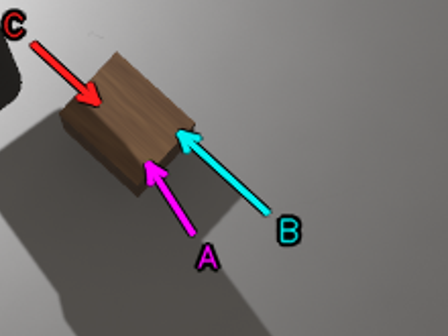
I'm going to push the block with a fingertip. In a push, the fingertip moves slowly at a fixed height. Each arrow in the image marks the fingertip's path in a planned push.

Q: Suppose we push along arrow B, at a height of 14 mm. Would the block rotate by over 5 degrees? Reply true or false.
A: true
